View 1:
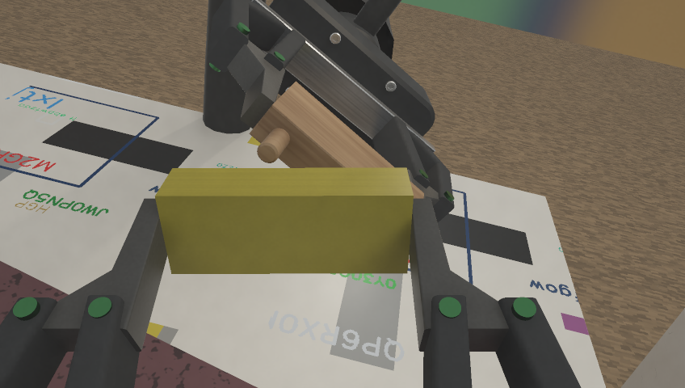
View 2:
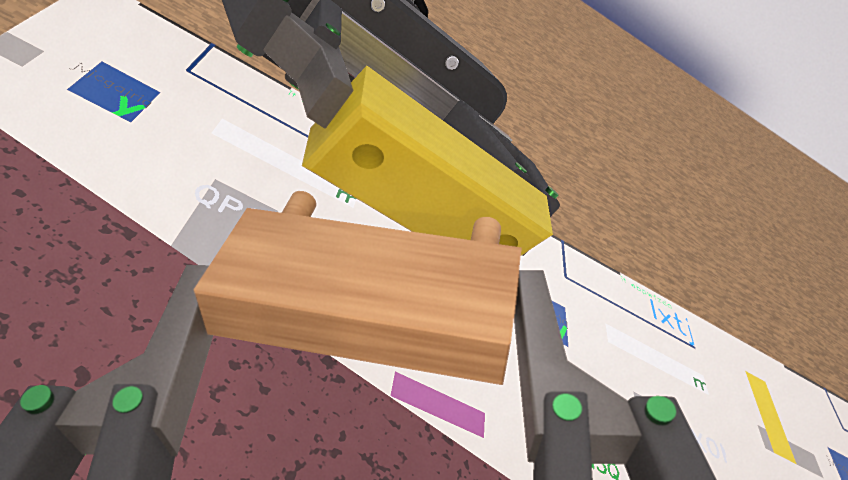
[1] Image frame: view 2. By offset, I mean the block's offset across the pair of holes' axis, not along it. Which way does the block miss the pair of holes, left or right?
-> left
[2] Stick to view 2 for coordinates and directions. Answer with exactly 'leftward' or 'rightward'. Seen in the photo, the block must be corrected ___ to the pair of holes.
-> rightward
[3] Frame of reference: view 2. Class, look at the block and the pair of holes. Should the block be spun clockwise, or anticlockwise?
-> clockwise
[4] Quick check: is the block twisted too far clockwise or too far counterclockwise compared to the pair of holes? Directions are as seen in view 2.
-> counterclockwise
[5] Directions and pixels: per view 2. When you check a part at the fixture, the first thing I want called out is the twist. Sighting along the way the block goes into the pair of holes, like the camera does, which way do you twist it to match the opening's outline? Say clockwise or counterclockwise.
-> clockwise
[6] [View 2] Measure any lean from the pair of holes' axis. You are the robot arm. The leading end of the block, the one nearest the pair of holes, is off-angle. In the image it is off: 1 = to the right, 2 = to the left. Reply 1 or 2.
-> 1
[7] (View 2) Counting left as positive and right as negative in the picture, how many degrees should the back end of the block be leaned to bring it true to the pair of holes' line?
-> -10°
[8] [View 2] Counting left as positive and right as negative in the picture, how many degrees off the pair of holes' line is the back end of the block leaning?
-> 10°
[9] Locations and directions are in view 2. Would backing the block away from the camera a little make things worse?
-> No
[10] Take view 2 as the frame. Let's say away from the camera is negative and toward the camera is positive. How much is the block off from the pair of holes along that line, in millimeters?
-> +1.7 mm
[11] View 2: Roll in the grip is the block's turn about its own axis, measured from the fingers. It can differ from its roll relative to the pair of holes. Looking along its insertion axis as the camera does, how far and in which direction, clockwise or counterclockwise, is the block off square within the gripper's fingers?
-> It's 2° clockwise off square in the fingers.
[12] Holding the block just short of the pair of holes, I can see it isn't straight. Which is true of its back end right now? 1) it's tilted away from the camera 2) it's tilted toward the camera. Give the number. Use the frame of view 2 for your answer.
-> 2
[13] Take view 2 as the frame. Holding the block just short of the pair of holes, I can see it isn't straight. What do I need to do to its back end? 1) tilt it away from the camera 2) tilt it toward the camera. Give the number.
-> 1
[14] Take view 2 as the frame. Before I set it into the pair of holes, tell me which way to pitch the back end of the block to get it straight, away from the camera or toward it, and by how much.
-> Away from the camera by 6°
